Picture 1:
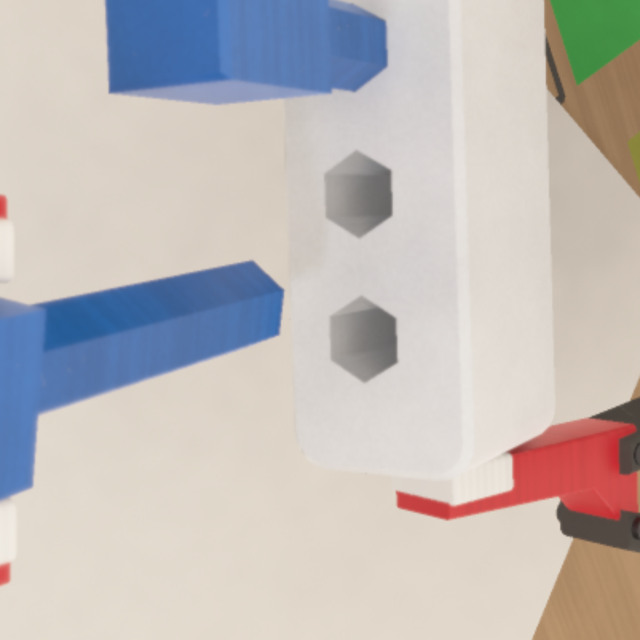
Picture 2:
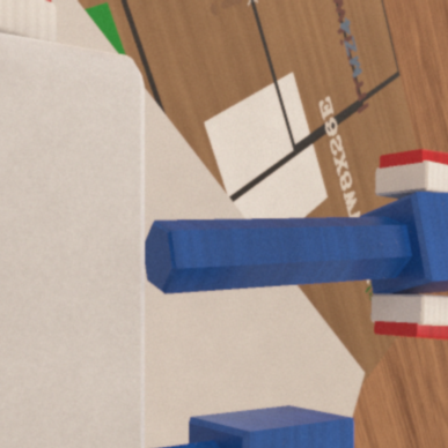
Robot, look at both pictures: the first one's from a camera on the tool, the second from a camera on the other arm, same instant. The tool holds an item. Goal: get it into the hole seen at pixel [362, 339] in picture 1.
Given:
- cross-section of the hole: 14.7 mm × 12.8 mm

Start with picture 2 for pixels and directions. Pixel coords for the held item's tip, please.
(156, 257)

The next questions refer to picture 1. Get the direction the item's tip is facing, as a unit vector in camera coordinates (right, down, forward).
[0.47, -0.10, 0.88]

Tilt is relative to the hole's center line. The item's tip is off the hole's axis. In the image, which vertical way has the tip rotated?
Up

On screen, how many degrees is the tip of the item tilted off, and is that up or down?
4°, up

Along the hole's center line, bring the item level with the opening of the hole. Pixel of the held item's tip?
(307, 295)

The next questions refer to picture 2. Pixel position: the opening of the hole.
(95, 210)

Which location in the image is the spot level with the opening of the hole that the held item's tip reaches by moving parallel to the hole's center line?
(69, 255)

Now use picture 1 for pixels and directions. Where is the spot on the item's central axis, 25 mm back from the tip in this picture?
(154, 329)

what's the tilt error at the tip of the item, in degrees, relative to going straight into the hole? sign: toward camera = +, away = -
-3°

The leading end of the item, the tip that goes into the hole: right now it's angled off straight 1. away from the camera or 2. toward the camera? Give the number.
1

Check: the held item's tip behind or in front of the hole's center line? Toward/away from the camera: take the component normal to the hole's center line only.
Behind

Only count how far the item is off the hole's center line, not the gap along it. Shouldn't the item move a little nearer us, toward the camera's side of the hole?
Yes

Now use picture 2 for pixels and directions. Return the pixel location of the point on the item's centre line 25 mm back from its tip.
(268, 252)

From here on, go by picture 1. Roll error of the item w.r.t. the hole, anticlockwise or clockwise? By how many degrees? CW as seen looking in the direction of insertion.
11° clockwise

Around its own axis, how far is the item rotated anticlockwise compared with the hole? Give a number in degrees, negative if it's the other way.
-11

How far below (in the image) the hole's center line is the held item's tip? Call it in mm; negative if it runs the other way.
-8.9

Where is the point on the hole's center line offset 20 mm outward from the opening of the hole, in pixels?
(297, 354)

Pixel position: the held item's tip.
(249, 304)

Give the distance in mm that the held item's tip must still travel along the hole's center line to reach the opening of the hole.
17.2 mm

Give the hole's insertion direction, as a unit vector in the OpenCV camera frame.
[0.52, -0.05, 0.85]

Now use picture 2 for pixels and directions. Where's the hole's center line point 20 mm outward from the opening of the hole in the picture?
(198, 215)

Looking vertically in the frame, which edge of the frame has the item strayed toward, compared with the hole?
The bottom edge
